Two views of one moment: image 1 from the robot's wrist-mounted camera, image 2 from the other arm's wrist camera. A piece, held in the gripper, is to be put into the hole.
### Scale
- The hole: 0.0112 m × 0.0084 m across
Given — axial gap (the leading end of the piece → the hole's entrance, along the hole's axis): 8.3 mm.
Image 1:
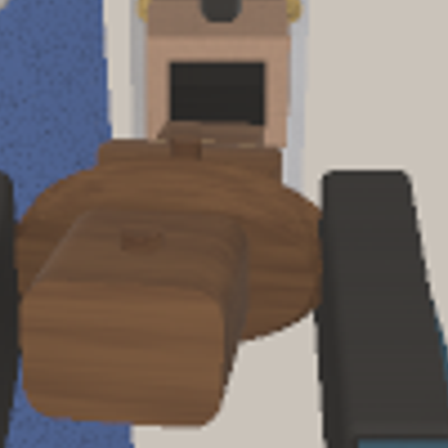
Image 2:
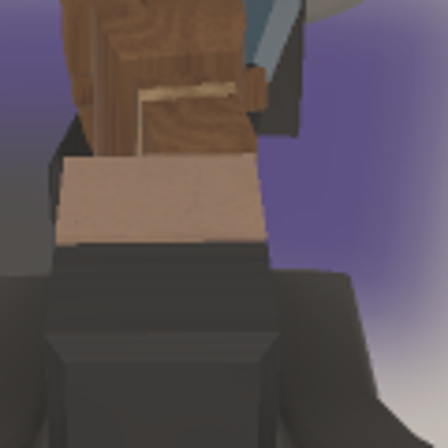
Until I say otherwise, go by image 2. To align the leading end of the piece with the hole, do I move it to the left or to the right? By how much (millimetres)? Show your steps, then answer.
Tip at (206, 206), hole at (160, 255)
Gap along the axis ≈ 8.3 mm
Pushed straight in, it lands at (209, 253)
Its miss has a component of 49.7 px to the right
Scale that way ≈ 13.6 px/mm
Offset = 49.7 / 13.6 = 3.7 mm
Answer: 3.7 mm left
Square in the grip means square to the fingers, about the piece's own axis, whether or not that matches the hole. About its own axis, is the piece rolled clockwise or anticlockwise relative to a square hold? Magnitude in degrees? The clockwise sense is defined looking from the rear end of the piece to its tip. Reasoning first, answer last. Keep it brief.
Across its tip, its midline runs from (159, 210) to (253, 202)
Square in the fingers, that would run from (159, 209) to (253, 202)
So it's rolled about 1° clockwise
Answer: 1 degree clockwise
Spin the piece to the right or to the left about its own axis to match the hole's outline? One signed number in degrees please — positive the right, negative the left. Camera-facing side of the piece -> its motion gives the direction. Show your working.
Across its tip, its midline runs from (159, 210) to (253, 202)
Matched to the hole, that would run from (159, 210) to (253, 201)
So it's rolled about 1° to the right
Answer: -1
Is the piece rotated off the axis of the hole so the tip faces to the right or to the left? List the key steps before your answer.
Tip at (206, 206)
30 mm back along its center line: (144, 34)
If it were straight, that would be at (197, 72)
The difference has a component of 50.7 px to the left
At about 10.72 px/mm, that's 50.7 / 10.72 = 4.7 mm
Its rear end leans asin(4.7 / 30) = 9° that way, so its tip points to the right
Answer: right
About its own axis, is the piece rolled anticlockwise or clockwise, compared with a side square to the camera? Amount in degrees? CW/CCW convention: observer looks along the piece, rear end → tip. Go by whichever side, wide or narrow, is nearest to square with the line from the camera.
18 degrees anticlockwise
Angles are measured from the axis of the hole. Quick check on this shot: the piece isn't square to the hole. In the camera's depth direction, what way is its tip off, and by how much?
Away from the camera, 8°
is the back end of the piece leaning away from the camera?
no
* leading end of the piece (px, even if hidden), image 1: (215, 155)
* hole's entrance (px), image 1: (217, 94)
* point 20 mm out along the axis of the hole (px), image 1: (216, 175)
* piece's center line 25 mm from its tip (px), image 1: (178, 234)
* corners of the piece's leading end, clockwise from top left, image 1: (170, 121), (261, 125), (260, 190), (170, 185)
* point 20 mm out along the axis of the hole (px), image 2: (159, 149)
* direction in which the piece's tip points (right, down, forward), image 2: [0.11, 0.60, -0.79]
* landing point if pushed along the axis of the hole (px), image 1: (215, 123)
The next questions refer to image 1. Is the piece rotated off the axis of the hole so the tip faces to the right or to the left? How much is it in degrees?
8 degrees right
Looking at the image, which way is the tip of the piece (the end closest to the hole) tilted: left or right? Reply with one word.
right
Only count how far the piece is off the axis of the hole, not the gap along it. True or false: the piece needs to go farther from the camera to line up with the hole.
False
